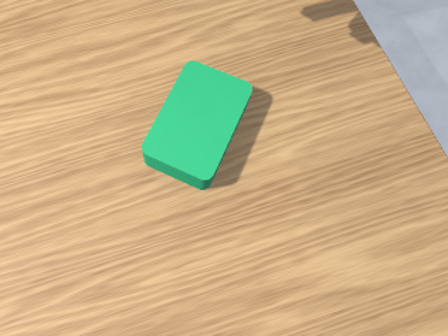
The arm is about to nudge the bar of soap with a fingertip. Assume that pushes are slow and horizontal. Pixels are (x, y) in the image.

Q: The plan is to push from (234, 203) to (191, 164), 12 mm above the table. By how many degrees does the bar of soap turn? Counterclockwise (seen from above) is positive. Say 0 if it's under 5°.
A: -20
